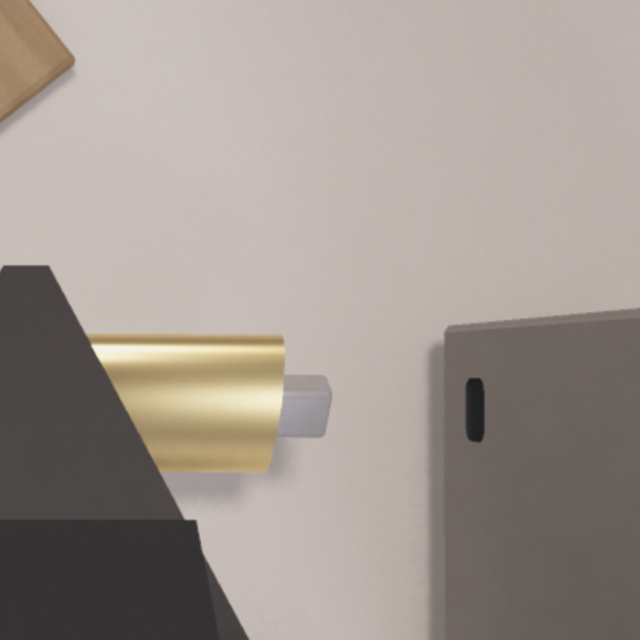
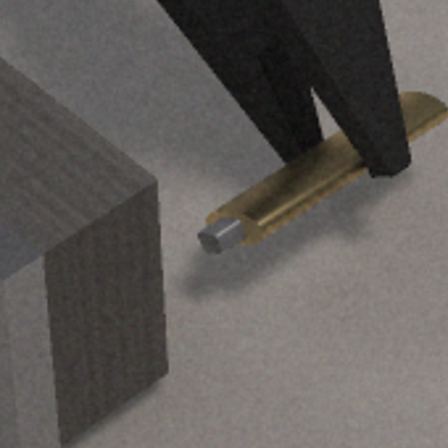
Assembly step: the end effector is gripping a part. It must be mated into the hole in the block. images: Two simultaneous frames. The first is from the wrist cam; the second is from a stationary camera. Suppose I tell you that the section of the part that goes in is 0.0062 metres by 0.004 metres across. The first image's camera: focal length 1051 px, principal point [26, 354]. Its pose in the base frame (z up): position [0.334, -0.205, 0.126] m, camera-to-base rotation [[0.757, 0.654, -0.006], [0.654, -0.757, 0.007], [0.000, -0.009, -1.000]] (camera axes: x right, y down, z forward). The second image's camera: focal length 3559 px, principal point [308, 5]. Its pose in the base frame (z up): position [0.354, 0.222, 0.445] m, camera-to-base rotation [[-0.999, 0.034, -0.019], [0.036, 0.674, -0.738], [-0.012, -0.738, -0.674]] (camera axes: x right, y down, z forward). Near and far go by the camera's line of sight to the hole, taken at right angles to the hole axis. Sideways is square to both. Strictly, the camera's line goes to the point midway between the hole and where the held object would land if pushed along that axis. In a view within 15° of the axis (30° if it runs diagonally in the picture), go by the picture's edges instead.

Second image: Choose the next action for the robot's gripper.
Turn the part 33.8° counterclockwise, as seen from its back end. Shift the part 1.2 mm toward the bottom of the picture and 2.4 mm to the far side. Then push it straight in.
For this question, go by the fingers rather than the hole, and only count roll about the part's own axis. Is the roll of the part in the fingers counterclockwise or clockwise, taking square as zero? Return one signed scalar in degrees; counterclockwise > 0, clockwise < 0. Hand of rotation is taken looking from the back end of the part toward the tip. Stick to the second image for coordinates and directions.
1.4
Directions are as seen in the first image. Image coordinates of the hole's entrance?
[474, 409]
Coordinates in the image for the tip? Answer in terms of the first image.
[324, 406]
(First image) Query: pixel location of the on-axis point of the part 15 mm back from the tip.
[179, 405]
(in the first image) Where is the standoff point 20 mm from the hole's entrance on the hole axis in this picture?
[286, 409]
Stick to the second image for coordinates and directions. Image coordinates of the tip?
[209, 243]
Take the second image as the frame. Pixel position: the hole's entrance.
[132, 303]
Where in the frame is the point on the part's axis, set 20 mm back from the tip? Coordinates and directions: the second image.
[298, 186]
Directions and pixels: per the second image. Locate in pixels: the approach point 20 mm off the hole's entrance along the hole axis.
[222, 243]
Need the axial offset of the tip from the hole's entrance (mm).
16.7
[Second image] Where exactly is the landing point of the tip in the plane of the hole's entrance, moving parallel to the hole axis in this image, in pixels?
[133, 294]
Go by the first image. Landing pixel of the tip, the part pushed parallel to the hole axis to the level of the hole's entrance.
[485, 406]
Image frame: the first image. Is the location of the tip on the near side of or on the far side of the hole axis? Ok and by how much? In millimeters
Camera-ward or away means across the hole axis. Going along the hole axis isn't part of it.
2.7 mm to the near side
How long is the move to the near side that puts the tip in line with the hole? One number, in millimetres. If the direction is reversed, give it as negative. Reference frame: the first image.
-2.7
